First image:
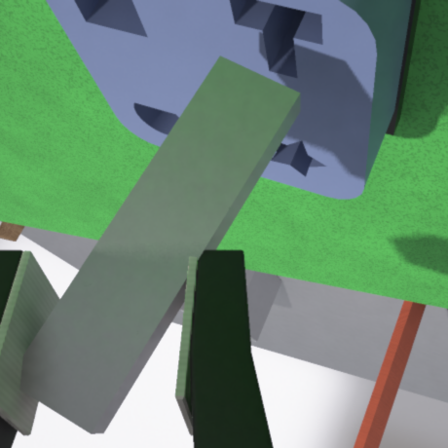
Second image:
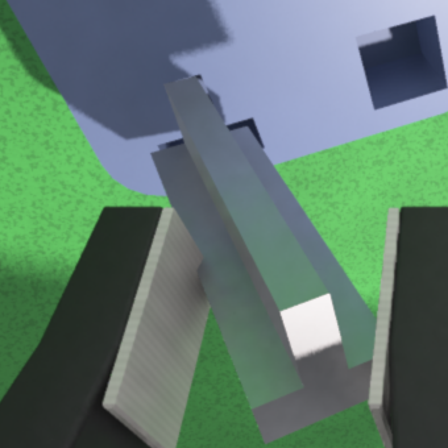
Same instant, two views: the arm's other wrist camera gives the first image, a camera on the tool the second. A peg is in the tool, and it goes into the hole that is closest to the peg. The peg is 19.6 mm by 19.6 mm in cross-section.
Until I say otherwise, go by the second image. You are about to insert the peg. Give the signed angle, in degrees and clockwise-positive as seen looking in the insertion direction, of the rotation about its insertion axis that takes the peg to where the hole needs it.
-5°
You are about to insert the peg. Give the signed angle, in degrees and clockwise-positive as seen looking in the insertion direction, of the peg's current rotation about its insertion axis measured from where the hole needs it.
+5°
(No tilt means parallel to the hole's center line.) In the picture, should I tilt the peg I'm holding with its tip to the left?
No
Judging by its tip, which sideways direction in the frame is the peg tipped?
Left
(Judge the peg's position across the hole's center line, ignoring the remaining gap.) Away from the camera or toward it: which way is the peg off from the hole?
toward
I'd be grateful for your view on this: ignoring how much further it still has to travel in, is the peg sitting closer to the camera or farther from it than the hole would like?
closer
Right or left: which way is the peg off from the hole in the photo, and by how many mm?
Left, 1.4 mm
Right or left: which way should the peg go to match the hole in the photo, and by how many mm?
Right, 1.4 mm
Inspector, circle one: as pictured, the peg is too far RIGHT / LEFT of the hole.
Left
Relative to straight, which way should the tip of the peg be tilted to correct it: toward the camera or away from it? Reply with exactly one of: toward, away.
toward
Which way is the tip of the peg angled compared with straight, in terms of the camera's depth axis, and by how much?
Away from the camera, 5°
